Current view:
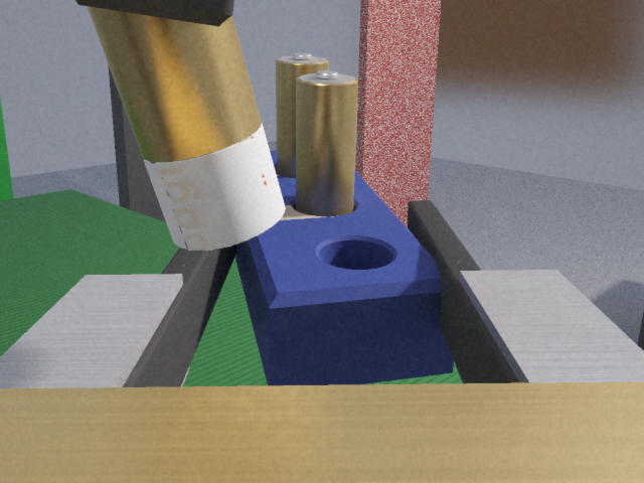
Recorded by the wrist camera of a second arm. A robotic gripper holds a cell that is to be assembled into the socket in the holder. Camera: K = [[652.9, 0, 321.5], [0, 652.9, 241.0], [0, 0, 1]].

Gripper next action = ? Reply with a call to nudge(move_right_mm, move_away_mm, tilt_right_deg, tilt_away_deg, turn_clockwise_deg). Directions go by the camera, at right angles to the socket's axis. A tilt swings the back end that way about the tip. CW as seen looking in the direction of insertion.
nudge(19.6, 48.3, 14, 2, 0)
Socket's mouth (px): (356, 251)
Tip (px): (229, 224)
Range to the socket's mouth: 13.6 cm
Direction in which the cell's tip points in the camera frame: [0.22, 0.87, 0.43]
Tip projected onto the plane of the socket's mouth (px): (237, 395)
